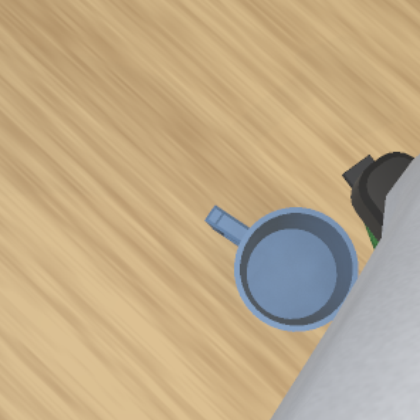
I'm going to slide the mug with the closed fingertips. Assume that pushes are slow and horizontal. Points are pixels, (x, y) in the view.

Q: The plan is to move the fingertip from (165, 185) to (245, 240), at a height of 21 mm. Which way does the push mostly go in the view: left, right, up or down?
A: right

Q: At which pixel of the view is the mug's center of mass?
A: (285, 266)

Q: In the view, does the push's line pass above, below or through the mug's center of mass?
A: Through it

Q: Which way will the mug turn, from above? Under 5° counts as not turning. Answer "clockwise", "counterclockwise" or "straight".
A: straight
